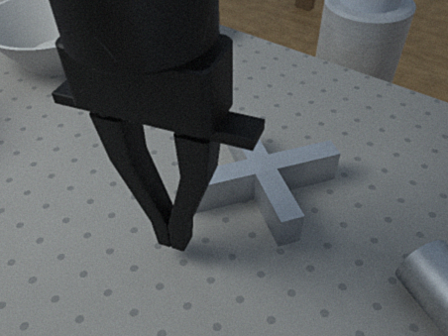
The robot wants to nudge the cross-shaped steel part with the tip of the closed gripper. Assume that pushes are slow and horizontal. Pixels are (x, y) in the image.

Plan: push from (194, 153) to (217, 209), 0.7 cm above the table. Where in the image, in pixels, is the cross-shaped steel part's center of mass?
(261, 176)

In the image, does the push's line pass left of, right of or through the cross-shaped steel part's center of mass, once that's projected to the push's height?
Left of it

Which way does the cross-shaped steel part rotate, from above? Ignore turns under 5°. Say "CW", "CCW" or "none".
CCW
